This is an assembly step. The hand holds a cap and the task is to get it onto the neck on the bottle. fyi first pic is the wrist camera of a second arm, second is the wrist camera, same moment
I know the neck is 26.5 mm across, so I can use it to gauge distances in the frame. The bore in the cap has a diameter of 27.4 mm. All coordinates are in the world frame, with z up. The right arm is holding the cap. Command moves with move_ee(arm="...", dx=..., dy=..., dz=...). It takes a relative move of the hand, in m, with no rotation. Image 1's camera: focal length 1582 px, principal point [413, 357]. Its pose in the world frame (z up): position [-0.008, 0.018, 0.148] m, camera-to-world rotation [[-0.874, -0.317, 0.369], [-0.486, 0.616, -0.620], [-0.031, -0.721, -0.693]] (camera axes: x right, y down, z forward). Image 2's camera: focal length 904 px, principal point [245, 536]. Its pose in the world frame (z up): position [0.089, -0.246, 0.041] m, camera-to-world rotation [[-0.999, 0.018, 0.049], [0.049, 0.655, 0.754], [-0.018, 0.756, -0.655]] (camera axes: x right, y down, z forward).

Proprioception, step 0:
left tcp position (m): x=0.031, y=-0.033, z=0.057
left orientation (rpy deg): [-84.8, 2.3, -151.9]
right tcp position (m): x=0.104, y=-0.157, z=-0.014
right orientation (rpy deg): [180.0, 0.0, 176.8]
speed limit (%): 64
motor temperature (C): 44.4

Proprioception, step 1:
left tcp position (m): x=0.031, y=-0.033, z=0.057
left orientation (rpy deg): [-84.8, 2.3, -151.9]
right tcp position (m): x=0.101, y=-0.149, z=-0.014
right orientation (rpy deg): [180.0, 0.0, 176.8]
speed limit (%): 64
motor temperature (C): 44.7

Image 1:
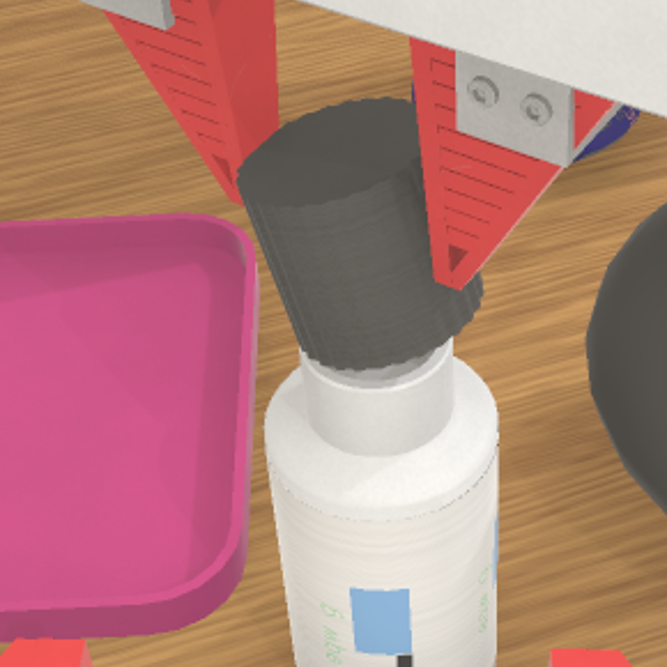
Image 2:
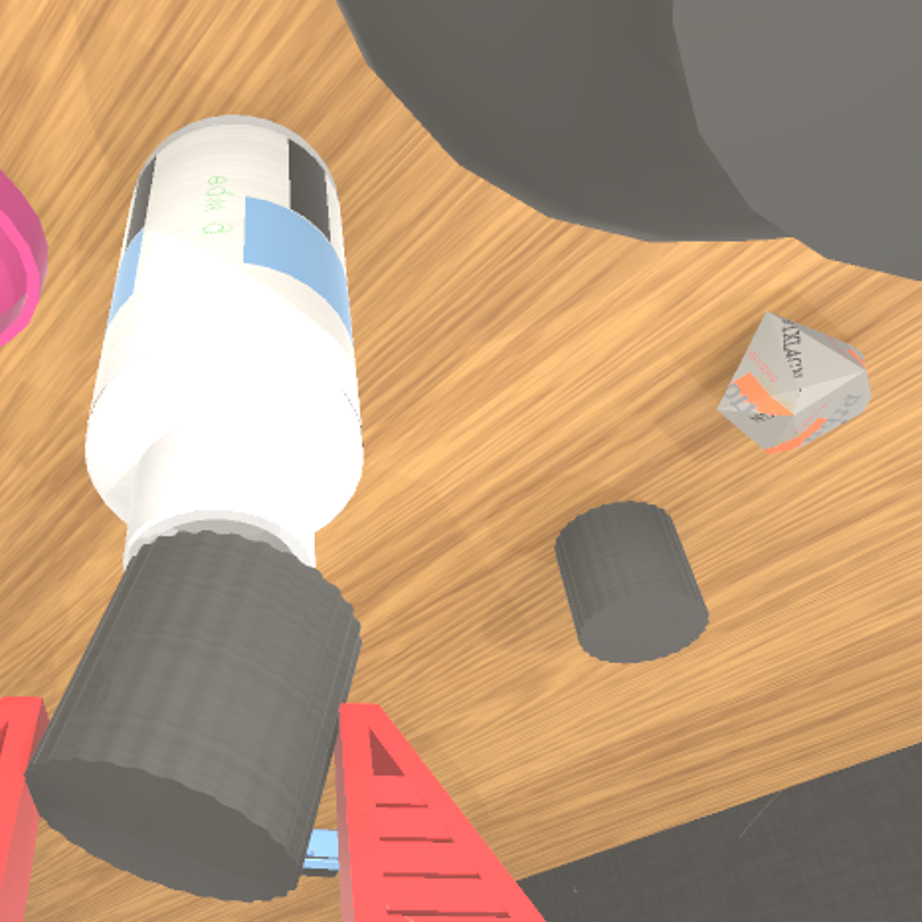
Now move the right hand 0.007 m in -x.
move_ee(arm="right", dx=-0.007, dy=0.000, dz=0.000)
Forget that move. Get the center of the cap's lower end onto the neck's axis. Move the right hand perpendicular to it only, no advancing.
move_ee(arm="right", dx=0.003, dy=0.000, dz=0.000)
